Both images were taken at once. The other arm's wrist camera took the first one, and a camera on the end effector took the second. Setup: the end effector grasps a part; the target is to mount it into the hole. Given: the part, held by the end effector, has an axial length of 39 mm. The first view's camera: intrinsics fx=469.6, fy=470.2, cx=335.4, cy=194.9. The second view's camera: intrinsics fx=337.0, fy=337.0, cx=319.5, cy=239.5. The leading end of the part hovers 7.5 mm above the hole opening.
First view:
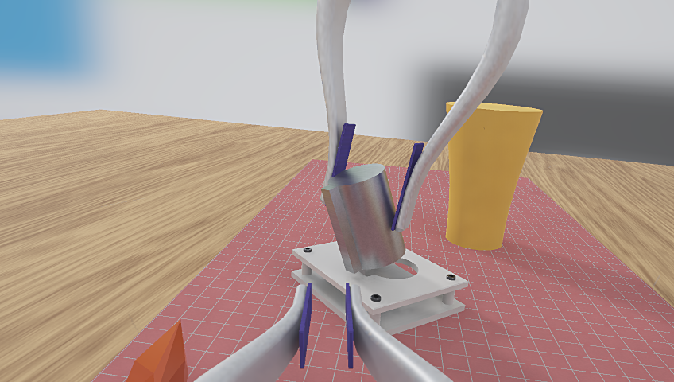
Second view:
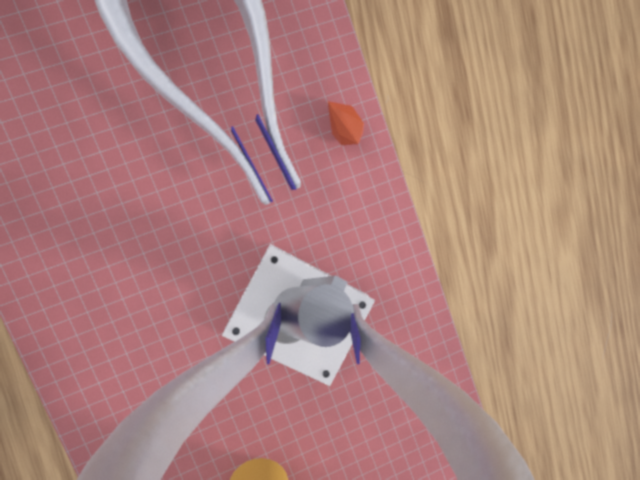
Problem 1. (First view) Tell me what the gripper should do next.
Tilt the part's tail end 18.7° right and 5.4° away from the camera, pivoting on its leading end. Move the part 6.2 mm right and 5.2 mm away from the camera. Then guide it straight in.

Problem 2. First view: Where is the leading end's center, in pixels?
x=378, y=254

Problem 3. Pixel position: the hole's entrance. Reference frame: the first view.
x=391, y=266

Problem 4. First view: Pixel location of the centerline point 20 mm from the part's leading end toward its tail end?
x=367, y=214

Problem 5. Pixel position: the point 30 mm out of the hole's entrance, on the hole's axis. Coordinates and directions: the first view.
x=397, y=205

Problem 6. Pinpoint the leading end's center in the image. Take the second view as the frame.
x=295, y=311

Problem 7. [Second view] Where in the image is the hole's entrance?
x=287, y=320

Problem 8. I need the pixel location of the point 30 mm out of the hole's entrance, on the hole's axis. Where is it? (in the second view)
x=290, y=340

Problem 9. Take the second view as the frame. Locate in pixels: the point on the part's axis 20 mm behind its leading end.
x=310, y=313

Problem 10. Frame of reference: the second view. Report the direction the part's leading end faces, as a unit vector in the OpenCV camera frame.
[-0.39, 0.15, 0.91]

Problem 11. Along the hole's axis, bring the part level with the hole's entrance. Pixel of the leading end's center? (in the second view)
x=295, y=307

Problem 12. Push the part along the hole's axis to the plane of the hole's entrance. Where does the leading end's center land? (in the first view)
x=377, y=269

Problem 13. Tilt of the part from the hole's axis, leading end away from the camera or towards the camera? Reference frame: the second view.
away

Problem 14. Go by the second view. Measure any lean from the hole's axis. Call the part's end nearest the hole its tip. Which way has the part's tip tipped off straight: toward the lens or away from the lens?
Away from the lens, by 8.8°.
